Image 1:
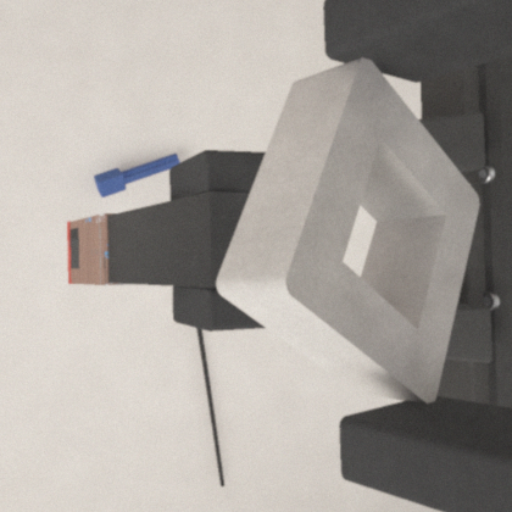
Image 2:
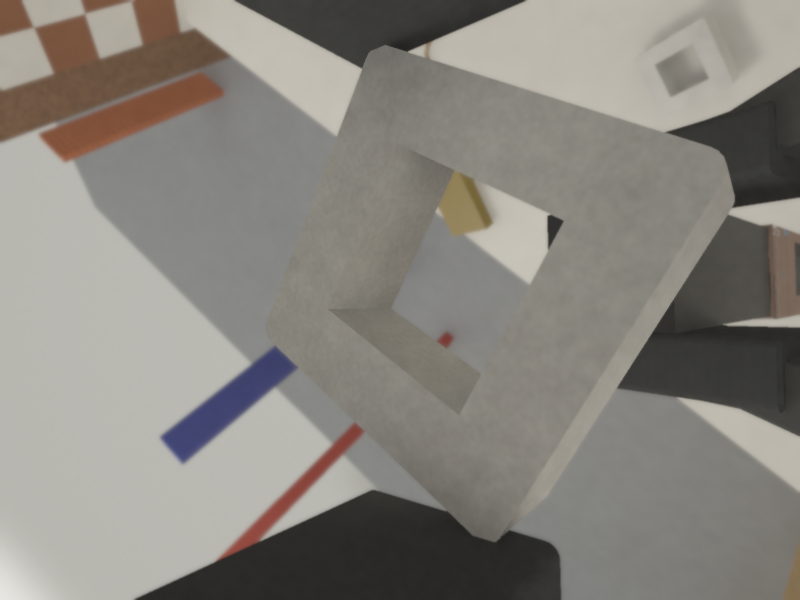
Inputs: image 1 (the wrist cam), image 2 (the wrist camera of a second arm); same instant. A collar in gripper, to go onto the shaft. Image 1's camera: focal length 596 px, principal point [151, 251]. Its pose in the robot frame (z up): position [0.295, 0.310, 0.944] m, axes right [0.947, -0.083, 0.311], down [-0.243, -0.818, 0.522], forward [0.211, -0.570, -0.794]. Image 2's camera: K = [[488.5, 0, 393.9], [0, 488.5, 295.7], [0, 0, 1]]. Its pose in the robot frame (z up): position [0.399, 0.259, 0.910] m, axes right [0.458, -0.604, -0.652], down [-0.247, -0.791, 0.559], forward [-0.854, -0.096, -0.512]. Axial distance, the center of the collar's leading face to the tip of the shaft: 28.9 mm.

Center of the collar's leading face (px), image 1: [328, 241]
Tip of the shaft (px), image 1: [250, 239]
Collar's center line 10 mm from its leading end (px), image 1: [378, 237]
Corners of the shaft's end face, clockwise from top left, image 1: [209, 191], [287, 194], [289, 284], [212, 288]
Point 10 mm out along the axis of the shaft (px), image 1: [278, 237]
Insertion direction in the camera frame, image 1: [-0.43, 0.03, 0.90]
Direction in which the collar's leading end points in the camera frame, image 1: [-0.60, 0.06, 0.80]
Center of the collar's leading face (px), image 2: [482, 277]
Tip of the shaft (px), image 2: [604, 268]
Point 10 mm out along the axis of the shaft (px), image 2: [575, 266]
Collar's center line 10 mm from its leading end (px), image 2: [443, 274]
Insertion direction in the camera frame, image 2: [0.75, -0.01, 0.66]
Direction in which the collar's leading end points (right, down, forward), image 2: [0.60, 0.02, 0.80]
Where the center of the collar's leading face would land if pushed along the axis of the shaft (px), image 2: [586, 279]
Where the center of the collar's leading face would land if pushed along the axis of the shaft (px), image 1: [238, 247]
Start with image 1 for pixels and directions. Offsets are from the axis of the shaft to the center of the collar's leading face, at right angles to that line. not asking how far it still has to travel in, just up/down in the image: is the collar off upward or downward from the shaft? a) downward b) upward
a
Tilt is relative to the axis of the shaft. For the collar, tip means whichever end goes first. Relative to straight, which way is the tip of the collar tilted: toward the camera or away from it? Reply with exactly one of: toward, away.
toward
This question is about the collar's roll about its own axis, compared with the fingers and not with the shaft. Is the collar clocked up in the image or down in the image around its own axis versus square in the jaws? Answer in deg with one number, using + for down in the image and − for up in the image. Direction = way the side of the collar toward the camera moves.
-31
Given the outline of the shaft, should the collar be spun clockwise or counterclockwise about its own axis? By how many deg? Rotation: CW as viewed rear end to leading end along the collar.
Counterclockwise, 31°
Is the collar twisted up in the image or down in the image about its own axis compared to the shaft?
Up
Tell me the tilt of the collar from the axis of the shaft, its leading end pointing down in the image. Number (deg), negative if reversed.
+1
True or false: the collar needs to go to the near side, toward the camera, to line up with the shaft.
False
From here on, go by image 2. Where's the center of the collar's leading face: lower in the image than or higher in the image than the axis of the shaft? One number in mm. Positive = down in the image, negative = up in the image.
+2
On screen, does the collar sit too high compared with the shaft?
No
